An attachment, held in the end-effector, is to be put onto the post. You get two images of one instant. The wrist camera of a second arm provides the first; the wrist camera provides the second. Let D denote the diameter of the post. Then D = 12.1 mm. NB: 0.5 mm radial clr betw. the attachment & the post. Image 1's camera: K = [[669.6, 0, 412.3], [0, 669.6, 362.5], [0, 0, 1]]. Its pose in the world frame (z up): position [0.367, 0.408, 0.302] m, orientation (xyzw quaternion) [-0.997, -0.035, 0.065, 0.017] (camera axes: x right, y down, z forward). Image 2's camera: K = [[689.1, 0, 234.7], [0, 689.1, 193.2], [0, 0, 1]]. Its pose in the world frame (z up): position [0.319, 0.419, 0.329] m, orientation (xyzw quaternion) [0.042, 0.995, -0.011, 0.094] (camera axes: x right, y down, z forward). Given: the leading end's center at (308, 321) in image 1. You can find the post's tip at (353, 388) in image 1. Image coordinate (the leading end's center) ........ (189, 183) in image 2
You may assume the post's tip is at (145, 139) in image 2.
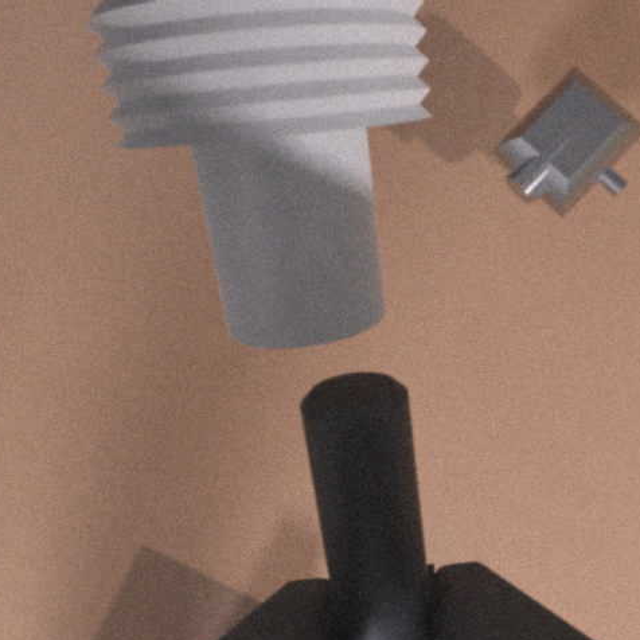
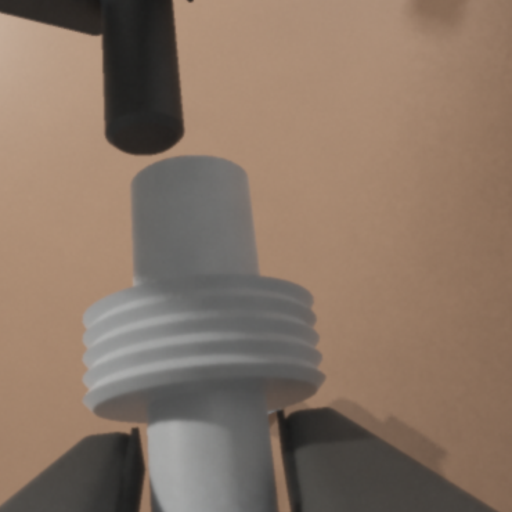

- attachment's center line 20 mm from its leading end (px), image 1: (279, 136)
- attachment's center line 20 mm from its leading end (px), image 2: (199, 311)
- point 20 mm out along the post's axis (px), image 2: (152, 264)
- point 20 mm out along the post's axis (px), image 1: (327, 203)
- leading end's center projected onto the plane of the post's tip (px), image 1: (316, 376)
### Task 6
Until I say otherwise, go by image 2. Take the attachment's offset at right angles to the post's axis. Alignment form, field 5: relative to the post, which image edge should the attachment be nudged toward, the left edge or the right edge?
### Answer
Left edge
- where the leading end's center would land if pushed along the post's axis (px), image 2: (186, 145)
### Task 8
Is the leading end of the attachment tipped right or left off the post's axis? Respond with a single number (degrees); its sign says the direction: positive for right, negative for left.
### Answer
+1
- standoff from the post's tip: 7 mm
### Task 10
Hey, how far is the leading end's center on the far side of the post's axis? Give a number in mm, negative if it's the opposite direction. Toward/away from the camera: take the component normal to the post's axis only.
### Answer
+2
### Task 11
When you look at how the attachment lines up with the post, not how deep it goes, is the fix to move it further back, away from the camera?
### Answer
No
